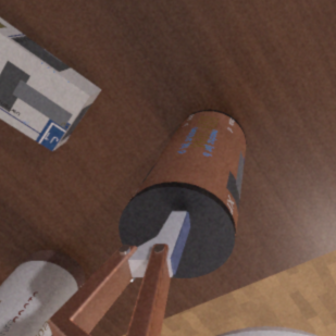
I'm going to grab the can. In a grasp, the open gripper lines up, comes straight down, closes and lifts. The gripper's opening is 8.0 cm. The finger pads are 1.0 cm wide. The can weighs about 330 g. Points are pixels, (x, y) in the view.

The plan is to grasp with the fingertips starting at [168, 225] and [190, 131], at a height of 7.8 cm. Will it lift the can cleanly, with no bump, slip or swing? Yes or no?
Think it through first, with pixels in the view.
Way in: clear.
The fingers overlap it by 4.4 cm from their tips.
Width at the pads: 6.4 cm
Once gripped, the pads press on it about 10° from head-on.
Weight: about 330 g
Center of mass: [198, 177], 1.2 cm horizontally from the middle of where it's gripped
The pads can hold that.
Answer: Yes
